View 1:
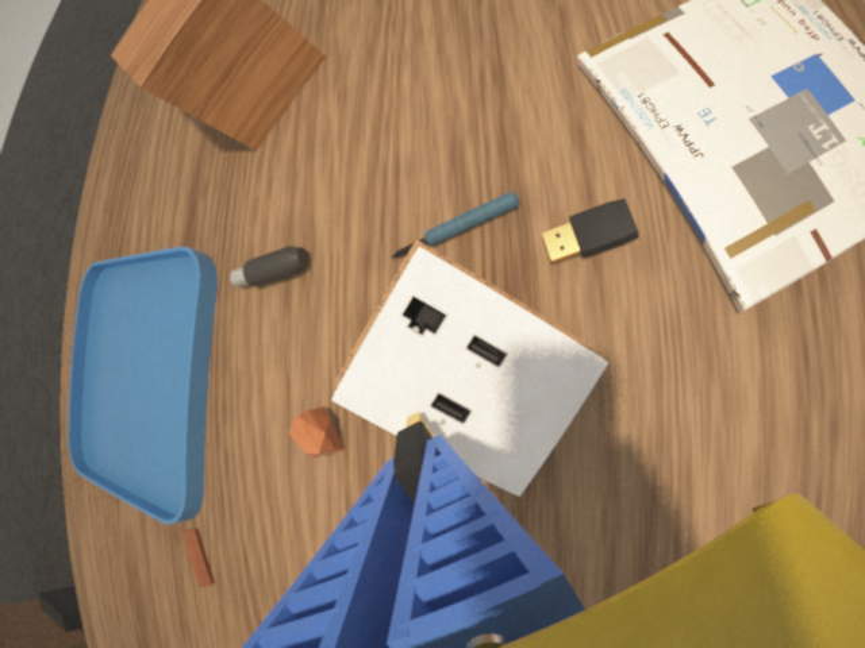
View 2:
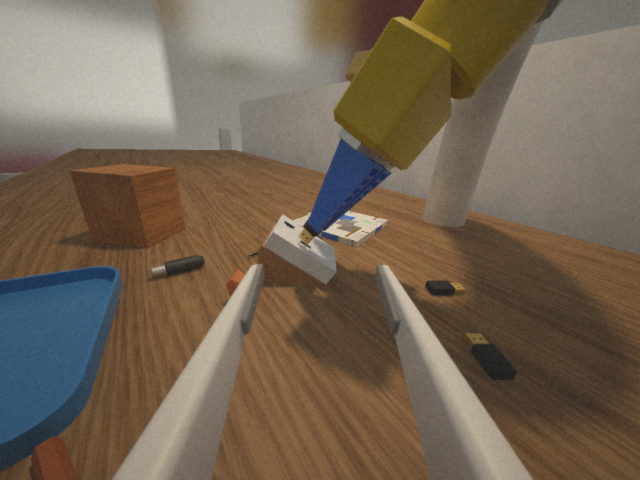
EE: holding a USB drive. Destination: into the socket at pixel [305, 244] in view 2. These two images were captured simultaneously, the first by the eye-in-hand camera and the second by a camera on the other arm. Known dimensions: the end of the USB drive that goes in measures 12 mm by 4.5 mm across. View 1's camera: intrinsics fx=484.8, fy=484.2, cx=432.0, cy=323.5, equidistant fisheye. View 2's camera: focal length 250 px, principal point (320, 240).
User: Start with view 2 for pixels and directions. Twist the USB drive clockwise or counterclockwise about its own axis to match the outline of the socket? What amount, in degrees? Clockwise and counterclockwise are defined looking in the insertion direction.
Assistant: 30 degrees counterclockwise

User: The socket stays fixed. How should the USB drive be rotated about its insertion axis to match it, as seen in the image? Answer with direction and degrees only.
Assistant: counterclockwise 30 degrees

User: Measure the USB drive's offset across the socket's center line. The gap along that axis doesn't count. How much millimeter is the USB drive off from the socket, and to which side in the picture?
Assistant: 4.3 mm to the left

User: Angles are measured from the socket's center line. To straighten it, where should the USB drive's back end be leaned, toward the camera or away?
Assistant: It should be leaned away from the camera.

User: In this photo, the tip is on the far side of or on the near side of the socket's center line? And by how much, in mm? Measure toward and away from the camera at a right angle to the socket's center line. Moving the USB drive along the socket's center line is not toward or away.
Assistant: 9.7 mm to the near side

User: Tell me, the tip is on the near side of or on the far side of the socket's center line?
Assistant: near side
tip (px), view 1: (422, 429)
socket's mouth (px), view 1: (451, 408)
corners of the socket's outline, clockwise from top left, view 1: (438, 393), (471, 410), (463, 423), (430, 405)
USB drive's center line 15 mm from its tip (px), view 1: (421, 451)
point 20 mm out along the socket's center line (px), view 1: (457, 431)
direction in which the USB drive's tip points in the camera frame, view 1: [-0.01, -0.23, 0.97]
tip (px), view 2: (303, 240)
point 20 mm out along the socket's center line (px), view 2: (316, 229)
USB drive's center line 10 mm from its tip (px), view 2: (308, 232)
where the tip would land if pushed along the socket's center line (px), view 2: (299, 244)
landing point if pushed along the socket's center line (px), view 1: (421, 422)

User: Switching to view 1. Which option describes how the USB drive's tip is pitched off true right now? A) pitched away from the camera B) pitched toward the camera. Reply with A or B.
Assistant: B

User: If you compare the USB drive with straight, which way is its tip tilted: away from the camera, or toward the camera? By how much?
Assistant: Toward the camera, 4 degrees
